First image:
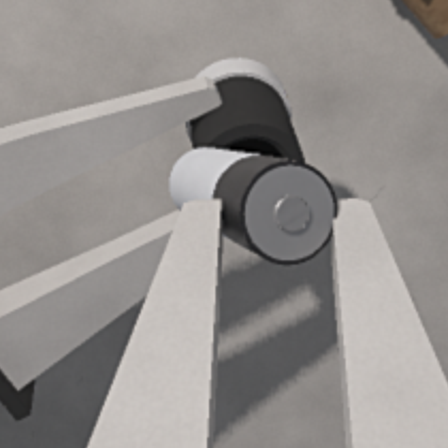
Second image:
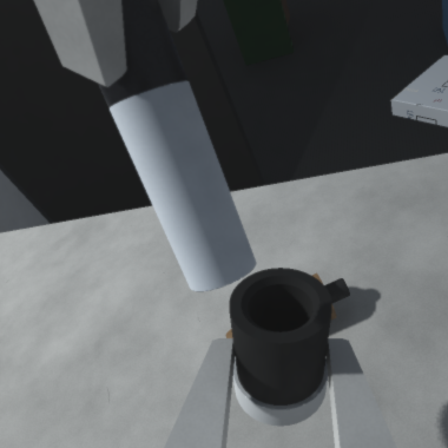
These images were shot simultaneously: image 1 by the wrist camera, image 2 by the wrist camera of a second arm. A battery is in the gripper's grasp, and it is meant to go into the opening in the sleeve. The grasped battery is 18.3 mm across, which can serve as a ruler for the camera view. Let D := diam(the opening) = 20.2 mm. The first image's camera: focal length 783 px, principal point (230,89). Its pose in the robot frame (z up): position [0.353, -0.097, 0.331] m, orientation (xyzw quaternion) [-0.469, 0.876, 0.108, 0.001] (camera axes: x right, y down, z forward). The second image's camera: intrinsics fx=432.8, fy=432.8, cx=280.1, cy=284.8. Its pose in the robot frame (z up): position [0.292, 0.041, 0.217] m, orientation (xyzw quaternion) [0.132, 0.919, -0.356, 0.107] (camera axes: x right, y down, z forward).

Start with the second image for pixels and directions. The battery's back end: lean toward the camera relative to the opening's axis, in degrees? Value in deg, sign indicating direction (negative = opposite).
-23
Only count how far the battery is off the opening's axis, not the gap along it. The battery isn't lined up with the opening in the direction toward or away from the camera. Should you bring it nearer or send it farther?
Farther
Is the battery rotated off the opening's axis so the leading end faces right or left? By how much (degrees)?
16 degrees right
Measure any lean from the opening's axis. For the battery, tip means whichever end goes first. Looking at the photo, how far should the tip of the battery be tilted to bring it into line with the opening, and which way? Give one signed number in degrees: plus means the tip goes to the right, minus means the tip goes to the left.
-16°
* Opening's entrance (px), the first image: (251,173)
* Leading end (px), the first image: (204,183)
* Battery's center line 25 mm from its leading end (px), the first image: (230,192)
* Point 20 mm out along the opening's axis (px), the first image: (260,212)
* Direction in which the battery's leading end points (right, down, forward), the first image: [-0.26, 0.04, 0.96]
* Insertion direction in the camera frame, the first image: [-0.09, -0.41, 0.91]
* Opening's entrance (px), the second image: (280,302)
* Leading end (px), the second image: (223,275)
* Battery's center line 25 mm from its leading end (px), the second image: (185,182)
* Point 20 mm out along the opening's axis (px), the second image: (280,252)
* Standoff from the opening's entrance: 20.0 mm
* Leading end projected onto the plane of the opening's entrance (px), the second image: (229,325)
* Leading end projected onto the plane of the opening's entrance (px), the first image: (199,146)
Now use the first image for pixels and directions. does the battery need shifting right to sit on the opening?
yes
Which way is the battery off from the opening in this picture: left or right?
left
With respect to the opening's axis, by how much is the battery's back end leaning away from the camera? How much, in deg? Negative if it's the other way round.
-24
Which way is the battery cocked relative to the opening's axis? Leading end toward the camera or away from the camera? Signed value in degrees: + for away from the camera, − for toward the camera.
24
